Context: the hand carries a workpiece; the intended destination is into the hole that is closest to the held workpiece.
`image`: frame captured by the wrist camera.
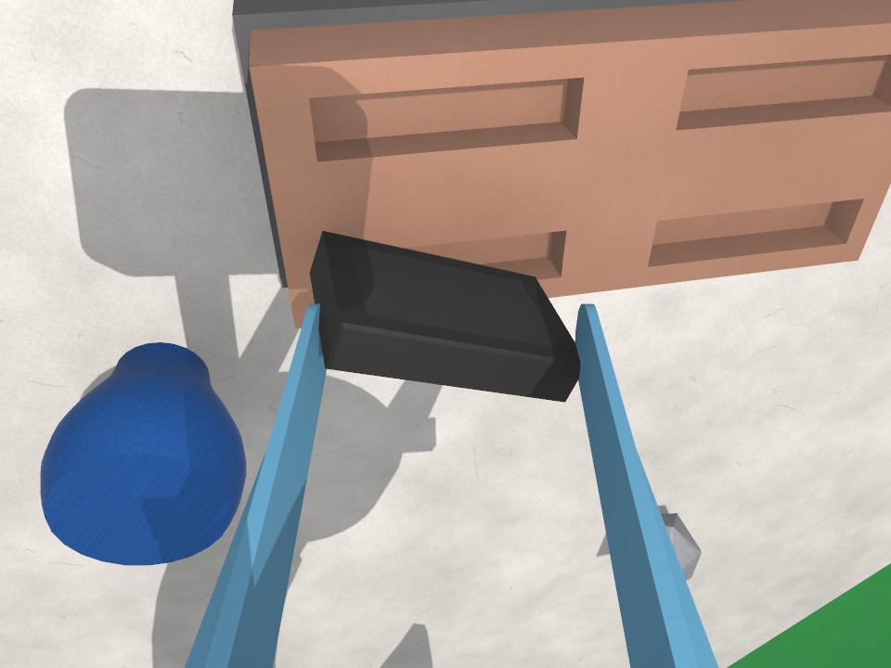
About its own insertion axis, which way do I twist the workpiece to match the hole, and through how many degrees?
Counterclockwise, through 22 degrees.

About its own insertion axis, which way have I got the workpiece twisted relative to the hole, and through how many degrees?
Clockwise, through 22 degrees.

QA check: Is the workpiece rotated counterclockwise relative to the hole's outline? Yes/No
No

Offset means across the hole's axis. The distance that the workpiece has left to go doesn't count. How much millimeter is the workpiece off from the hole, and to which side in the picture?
6 mm to the left

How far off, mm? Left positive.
6 mm

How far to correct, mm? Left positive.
-6 mm

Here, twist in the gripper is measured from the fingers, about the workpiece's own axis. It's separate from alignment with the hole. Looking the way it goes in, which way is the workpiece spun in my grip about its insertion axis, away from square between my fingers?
Clockwise

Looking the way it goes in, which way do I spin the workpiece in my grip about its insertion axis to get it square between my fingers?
Counterclockwise

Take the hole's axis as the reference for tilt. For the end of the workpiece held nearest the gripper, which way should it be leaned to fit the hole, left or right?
left
